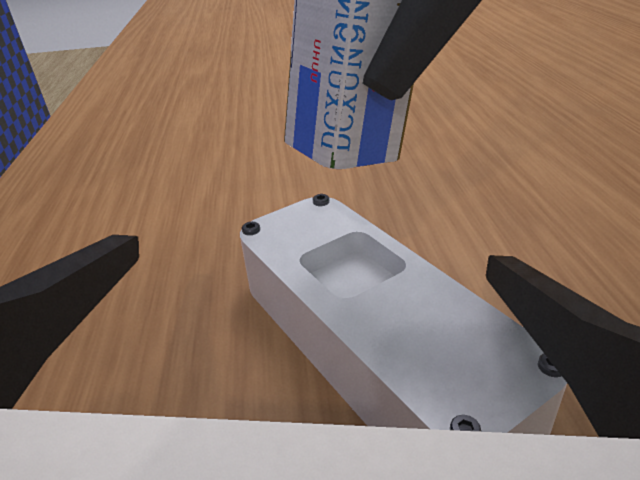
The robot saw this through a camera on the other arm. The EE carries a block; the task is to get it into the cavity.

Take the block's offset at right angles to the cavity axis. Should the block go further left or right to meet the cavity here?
right
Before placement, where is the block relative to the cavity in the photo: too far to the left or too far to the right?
It's too far to the left.
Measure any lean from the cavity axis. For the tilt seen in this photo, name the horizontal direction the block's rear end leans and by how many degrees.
Right, 9°
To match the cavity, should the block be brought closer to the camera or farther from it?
Closer
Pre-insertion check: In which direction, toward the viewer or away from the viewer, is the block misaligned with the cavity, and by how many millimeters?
Away from the viewer, 2.8 mm
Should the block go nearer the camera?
Yes
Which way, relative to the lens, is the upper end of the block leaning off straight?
Away from the lens
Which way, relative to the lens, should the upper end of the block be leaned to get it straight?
Toward the lens
